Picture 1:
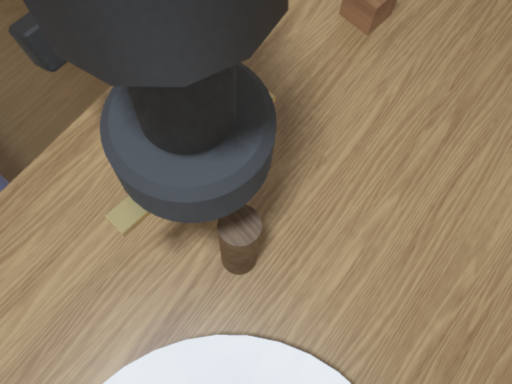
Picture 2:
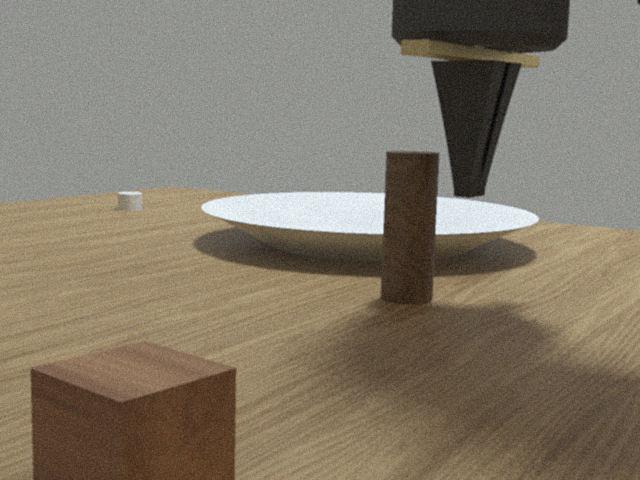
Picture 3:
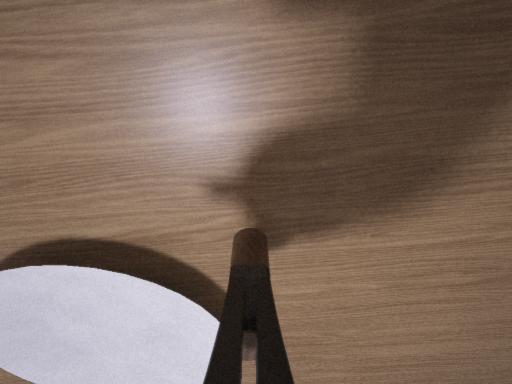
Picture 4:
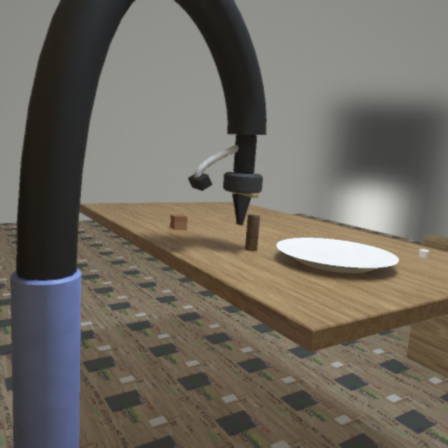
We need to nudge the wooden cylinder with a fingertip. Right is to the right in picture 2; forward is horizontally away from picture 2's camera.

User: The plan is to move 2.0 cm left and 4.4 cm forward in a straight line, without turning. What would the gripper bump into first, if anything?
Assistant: The wooden cylinder
